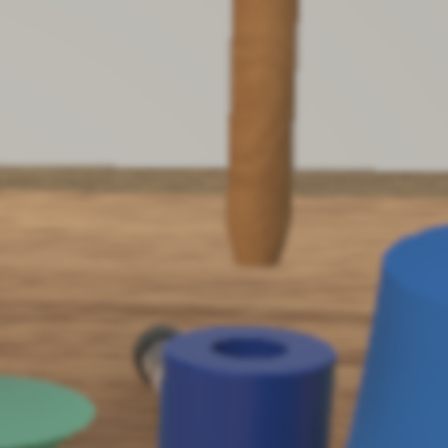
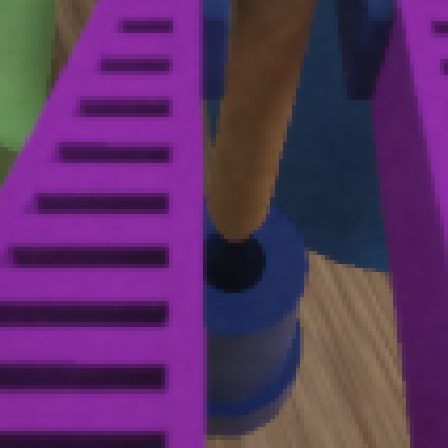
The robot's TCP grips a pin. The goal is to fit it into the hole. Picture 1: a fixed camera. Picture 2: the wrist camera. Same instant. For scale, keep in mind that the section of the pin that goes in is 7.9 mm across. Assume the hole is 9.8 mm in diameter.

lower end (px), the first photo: (257, 262)
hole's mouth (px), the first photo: (249, 348)
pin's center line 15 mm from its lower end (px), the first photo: (261, 142)
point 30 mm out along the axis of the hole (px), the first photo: (263, 109)
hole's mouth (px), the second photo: (231, 260)
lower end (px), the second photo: (235, 221)
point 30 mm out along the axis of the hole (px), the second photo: (241, 153)
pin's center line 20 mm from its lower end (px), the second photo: (248, 148)
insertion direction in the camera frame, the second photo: [-0.01, 0.64, 0.77]
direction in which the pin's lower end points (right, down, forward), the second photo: [-0.05, 0.63, 0.78]
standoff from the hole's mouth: 11 mm
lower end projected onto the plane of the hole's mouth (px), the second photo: (231, 257)
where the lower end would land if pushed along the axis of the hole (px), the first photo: (252, 348)
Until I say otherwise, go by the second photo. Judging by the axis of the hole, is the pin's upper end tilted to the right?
yes
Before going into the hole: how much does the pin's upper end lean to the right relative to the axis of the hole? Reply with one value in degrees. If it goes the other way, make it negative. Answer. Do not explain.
+2
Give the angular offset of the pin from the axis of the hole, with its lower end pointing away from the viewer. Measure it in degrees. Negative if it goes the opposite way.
+1
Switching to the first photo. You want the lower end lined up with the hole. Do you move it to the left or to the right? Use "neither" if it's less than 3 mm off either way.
neither
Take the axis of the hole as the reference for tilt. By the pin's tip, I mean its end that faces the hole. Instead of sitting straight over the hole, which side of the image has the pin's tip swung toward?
Right
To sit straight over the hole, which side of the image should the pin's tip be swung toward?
Left
